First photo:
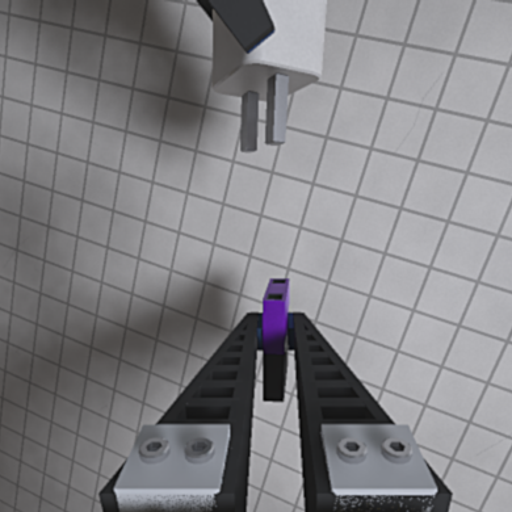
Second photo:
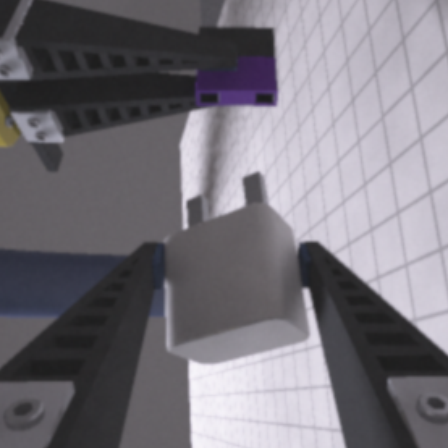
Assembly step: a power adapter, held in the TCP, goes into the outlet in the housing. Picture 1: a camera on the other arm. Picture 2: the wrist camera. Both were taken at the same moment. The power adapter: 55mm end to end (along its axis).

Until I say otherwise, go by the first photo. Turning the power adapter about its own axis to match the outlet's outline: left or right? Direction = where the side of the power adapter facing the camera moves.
left

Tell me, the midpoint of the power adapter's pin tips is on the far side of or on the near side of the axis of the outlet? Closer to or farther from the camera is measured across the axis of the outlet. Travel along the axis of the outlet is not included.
near side

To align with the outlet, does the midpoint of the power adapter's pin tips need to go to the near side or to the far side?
far side

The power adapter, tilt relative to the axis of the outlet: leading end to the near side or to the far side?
near side

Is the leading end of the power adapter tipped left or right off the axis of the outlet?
left

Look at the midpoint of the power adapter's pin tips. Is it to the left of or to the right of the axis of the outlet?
left

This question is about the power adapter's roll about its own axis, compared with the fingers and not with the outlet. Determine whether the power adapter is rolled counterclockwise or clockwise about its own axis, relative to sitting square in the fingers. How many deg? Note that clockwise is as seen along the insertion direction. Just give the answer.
29° counterclockwise

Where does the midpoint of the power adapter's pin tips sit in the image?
(260, 148)

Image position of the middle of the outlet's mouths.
(277, 288)

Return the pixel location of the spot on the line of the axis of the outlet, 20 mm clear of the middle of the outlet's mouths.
(277, 234)

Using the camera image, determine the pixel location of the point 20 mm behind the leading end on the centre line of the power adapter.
(263, 81)

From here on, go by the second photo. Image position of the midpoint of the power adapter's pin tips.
(224, 187)

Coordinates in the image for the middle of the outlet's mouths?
(237, 98)

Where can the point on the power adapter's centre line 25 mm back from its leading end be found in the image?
(230, 252)

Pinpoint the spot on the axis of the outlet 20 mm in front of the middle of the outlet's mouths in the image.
(237, 136)

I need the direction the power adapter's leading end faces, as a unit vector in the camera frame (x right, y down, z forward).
[-0.10, -0.88, 0.47]

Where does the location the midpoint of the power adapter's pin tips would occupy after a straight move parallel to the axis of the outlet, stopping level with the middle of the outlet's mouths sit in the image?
(224, 87)

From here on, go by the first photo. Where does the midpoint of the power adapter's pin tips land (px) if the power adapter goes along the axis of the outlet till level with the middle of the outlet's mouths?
(261, 291)

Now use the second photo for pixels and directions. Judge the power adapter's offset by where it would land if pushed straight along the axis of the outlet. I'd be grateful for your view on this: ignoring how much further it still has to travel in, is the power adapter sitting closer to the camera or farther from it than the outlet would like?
closer

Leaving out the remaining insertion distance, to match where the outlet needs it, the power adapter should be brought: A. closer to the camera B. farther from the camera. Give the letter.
B
